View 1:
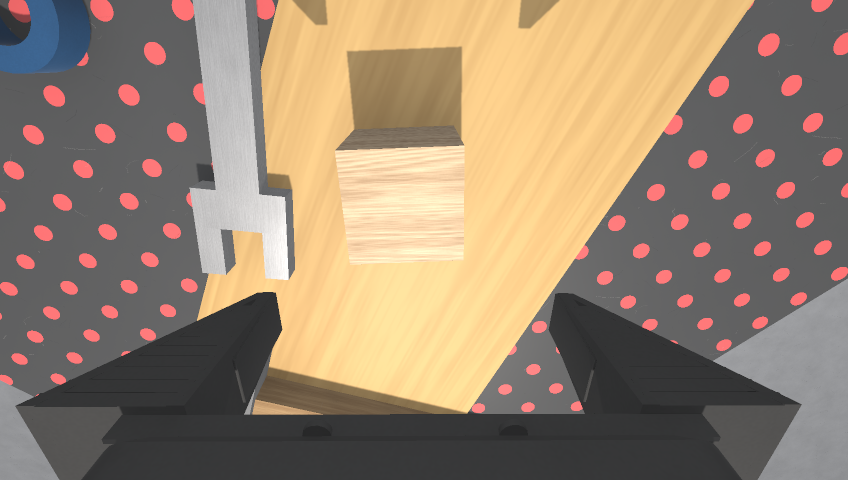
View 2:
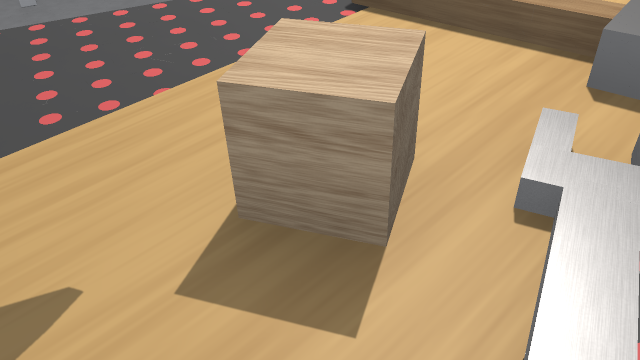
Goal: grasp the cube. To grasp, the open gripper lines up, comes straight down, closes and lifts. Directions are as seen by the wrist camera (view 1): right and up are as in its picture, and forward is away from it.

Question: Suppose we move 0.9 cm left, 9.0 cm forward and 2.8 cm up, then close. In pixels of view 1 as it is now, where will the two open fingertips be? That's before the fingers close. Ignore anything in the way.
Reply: (324, 227) and (480, 228)

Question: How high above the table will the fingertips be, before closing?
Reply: 3.5 cm

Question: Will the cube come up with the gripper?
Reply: Yes.

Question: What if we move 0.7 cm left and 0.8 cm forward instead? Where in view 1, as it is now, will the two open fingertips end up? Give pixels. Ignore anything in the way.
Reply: (267, 306) and (523, 307)

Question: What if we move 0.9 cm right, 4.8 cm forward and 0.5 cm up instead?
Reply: (342, 278) and (536, 279)

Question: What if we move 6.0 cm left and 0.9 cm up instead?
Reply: (83, 280) and (358, 281)

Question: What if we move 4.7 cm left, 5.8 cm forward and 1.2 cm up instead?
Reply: (223, 260) and (408, 261)
